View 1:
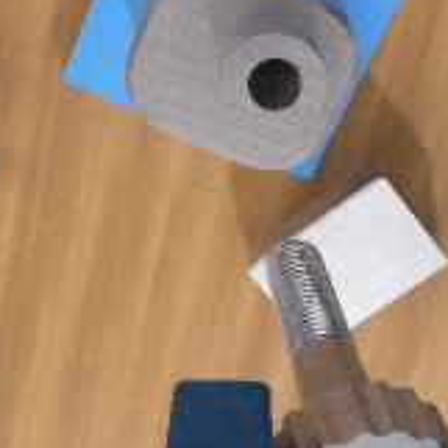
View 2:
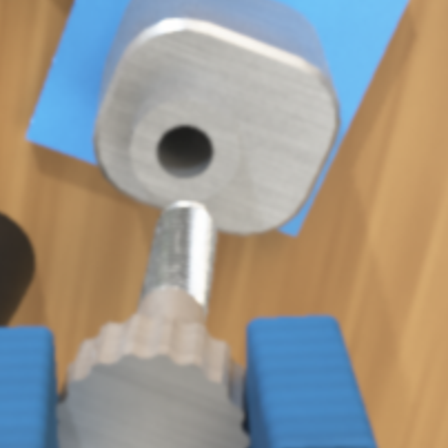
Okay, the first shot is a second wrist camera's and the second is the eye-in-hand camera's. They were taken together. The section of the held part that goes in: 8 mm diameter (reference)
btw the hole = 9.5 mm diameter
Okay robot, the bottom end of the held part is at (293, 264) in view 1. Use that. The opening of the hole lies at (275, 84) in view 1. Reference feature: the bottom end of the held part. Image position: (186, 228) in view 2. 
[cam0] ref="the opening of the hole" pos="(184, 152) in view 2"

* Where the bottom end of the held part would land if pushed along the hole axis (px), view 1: (272, 134)
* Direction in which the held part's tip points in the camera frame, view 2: [0.13, -0.42, 0.90]
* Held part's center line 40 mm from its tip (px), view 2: (158, 387)
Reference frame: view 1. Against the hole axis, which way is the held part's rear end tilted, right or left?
Right
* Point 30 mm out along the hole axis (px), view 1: (287, 146)
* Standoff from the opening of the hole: 50.0 mm
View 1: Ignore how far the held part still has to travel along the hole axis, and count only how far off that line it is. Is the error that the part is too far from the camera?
Yes
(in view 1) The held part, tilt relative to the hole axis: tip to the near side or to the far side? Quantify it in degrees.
Near side, 1 degree
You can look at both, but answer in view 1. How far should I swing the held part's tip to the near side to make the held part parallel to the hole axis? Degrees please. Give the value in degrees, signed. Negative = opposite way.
-1
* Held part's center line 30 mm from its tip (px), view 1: (335, 393)
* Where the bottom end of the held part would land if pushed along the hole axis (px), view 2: (185, 99)
